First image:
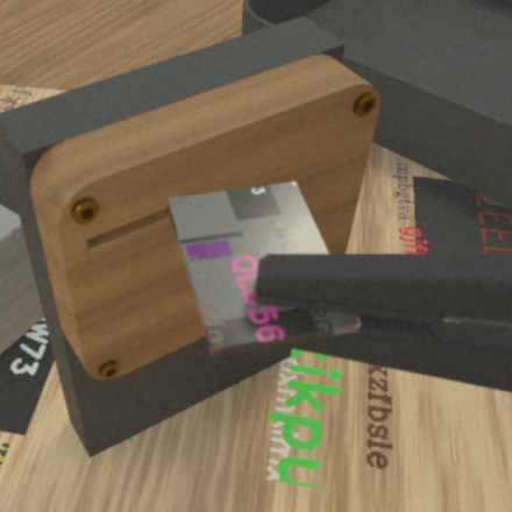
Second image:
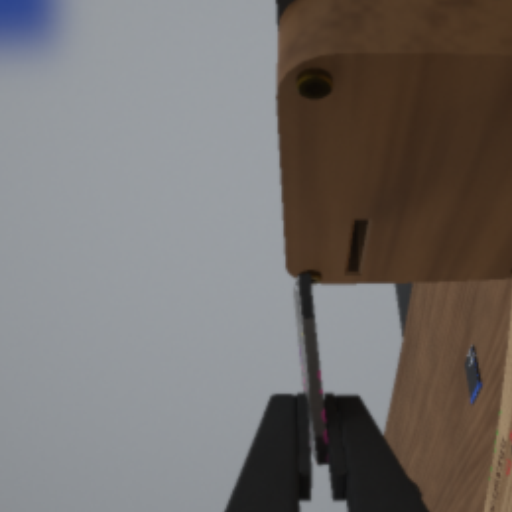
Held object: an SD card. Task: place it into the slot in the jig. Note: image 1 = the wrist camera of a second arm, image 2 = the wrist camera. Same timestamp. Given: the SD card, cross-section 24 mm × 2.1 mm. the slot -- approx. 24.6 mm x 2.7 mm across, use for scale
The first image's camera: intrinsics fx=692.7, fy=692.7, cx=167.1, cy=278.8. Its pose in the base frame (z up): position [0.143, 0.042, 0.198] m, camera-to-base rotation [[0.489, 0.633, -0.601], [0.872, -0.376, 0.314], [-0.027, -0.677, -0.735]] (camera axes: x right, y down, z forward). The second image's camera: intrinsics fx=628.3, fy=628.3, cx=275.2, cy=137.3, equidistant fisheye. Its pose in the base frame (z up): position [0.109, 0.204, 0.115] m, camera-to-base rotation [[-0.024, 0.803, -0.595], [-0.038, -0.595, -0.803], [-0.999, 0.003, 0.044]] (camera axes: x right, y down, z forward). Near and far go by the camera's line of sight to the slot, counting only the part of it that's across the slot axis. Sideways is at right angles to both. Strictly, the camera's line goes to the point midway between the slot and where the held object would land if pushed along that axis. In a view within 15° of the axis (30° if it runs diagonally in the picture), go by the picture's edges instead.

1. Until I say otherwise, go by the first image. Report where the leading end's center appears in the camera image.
(231, 193)
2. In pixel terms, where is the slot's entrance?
(146, 223)
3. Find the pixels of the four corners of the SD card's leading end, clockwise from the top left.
(166, 197), (295, 180), (293, 188), (166, 206)
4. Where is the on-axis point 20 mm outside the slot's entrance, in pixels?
(198, 288)
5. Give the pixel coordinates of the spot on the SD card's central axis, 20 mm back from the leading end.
(264, 279)
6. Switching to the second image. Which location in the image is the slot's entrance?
(357, 249)
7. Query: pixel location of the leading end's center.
(300, 281)
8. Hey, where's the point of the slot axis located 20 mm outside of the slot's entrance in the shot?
(360, 340)
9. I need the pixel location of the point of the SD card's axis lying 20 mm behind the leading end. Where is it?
(311, 390)
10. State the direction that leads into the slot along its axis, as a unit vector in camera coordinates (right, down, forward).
[0.02, -0.80, 0.60]
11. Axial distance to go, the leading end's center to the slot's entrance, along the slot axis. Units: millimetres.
12.2 mm
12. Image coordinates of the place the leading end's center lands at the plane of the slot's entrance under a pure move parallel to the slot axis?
(301, 223)
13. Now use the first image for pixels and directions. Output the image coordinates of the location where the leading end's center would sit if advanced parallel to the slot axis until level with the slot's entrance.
(196, 157)
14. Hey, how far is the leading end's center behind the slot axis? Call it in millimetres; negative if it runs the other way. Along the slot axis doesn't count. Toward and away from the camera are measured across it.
-4.5
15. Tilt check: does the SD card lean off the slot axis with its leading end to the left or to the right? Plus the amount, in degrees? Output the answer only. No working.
18 degrees right
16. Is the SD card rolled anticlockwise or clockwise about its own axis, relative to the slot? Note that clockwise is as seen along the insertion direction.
Clockwise
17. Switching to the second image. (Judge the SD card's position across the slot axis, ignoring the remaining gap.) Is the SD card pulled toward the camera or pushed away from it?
pulled
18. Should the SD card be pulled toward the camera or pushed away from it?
pushed
